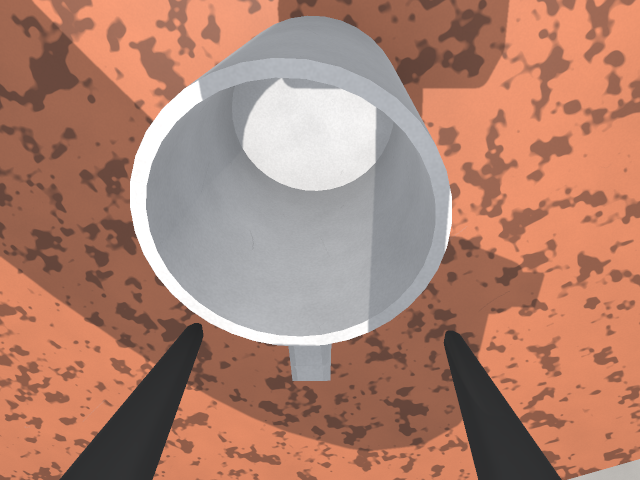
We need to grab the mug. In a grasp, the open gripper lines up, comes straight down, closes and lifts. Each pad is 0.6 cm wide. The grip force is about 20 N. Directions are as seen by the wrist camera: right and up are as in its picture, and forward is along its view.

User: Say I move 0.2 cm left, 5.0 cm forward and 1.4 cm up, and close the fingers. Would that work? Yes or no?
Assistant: Yes
